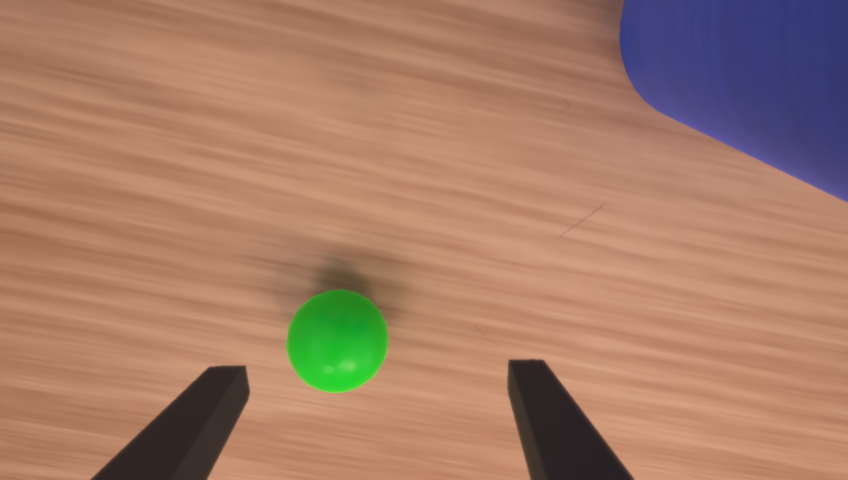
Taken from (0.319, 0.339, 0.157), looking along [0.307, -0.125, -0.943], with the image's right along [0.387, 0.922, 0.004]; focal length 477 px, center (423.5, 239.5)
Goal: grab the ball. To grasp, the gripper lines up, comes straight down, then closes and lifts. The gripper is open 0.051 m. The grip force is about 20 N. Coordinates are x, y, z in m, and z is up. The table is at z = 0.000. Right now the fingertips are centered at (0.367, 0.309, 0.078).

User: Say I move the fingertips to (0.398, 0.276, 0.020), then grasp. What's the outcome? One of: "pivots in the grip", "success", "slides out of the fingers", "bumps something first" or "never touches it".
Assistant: slides out of the fingers

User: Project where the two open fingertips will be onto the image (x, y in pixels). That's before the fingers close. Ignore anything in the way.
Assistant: (266, 379) and (416, 376)

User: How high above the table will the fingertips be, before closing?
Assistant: 0.020 m

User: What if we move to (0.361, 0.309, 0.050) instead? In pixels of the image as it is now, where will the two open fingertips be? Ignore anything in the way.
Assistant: (274, 291) and (480, 286)

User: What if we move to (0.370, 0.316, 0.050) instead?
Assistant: (318, 310) and (521, 306)
